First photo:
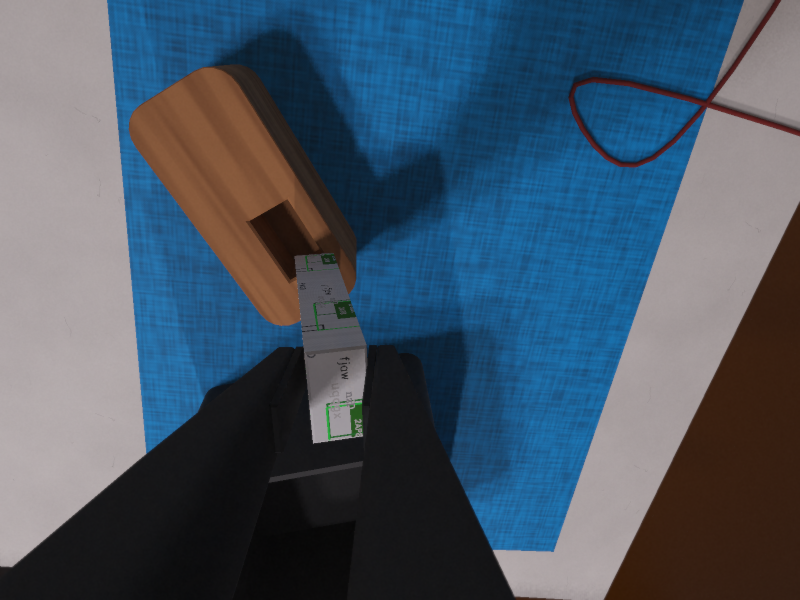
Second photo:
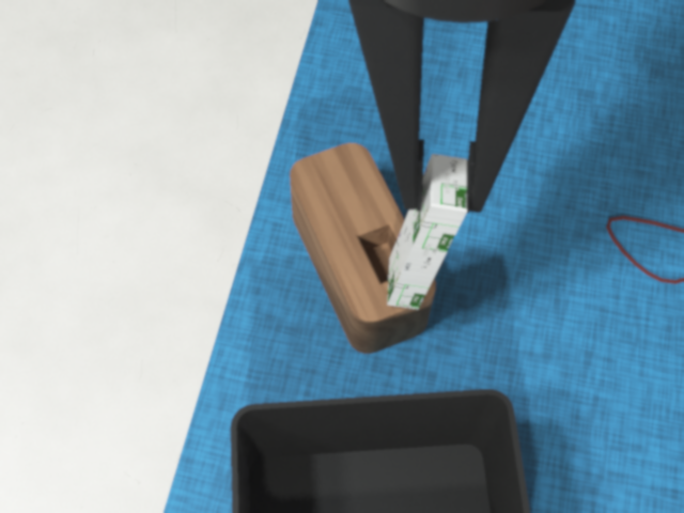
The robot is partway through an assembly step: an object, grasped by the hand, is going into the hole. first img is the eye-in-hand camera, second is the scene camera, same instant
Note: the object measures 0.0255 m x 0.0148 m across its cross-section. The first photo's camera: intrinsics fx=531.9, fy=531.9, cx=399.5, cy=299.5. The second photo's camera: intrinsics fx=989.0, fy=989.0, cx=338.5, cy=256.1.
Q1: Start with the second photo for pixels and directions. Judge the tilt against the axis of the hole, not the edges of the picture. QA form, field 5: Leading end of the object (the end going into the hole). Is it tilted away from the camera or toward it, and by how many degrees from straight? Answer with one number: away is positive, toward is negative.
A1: -4.8°
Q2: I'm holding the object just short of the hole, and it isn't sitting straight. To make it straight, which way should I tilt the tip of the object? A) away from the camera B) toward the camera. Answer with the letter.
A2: A
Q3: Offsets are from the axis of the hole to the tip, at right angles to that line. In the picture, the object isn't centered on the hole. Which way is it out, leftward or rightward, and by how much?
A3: Rightward, 11 mm
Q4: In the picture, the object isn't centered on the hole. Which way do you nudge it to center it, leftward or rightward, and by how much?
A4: Leftward, 11 mm
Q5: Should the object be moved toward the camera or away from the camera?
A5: away from the camera
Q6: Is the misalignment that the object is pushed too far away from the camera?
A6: No
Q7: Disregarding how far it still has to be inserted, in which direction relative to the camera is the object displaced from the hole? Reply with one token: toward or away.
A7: toward
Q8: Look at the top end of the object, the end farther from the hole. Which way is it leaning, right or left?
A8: Right
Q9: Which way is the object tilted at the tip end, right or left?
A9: Left
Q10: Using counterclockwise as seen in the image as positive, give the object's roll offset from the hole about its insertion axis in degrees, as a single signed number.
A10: -27.5
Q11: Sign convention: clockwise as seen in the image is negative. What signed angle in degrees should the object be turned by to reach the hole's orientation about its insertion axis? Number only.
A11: 27.5
